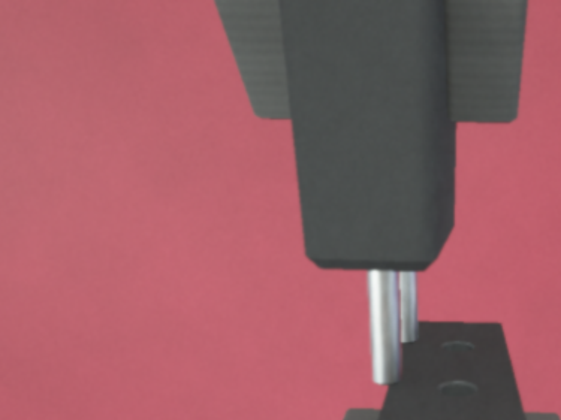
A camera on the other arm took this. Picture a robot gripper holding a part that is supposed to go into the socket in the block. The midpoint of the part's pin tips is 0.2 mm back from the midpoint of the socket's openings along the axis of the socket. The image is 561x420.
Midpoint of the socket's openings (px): [457, 365]
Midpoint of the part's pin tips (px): [397, 359]
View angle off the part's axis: 71 deg
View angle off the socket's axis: 70 deg
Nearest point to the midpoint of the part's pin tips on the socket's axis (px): [457, 364]
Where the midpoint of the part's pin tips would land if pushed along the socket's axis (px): [397, 360]
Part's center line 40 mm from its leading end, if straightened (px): [388, 47]
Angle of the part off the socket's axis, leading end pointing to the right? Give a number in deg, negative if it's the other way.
0
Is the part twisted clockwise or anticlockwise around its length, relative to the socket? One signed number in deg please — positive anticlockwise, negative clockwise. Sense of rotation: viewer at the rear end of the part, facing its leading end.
-3
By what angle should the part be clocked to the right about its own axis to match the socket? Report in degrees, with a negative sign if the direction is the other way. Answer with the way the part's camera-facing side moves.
3
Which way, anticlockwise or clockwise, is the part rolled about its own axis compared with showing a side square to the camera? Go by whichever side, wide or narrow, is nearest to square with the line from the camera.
Clockwise
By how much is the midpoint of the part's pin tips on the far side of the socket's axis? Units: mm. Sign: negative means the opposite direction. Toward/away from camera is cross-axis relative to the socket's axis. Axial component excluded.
2.1
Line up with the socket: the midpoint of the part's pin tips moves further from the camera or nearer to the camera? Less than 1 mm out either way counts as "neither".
Nearer
